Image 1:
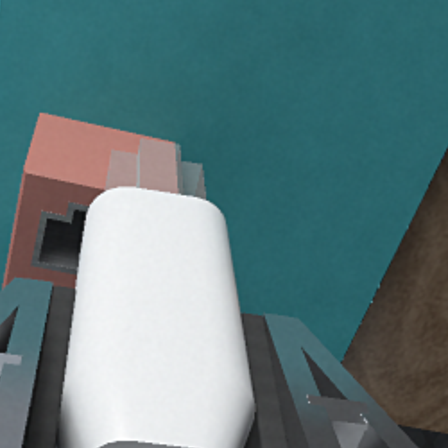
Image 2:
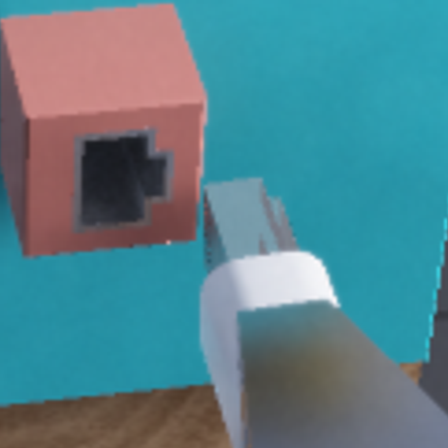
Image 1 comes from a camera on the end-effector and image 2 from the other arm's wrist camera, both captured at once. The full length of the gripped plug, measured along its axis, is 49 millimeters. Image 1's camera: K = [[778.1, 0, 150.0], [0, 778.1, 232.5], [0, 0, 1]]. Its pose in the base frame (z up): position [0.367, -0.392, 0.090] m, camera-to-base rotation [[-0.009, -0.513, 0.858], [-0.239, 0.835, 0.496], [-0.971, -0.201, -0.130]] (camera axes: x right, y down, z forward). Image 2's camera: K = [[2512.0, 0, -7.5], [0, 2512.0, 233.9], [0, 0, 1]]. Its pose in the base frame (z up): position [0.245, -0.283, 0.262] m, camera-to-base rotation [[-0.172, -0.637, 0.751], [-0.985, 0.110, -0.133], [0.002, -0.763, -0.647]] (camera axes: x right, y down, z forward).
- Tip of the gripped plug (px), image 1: (152,178)
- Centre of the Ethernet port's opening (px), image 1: (86,249)
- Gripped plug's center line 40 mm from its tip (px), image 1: (153,403)
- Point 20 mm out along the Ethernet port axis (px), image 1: (75,343)
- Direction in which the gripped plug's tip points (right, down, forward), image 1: [0.00, -0.53, 0.84]
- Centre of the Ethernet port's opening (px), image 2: (113,181)
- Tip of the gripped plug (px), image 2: (231,218)
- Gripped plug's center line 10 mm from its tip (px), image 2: (251,275)
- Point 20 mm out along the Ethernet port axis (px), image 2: (148,298)
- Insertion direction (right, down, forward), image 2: [-0.15, -0.64, 0.75]
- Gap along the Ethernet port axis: 1.5 mm
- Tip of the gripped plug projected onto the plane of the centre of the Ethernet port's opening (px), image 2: (228,210)
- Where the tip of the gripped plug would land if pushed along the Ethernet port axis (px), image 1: (152,173)
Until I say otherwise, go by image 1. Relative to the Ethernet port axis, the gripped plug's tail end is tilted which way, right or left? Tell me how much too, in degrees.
0 degrees
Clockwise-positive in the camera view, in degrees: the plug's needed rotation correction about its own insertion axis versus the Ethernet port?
4°
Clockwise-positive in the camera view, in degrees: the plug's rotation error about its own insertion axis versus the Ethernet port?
-4°
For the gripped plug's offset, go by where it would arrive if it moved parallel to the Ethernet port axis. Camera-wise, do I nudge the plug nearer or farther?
farther
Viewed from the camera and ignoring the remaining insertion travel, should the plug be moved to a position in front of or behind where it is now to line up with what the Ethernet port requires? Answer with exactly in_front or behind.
behind
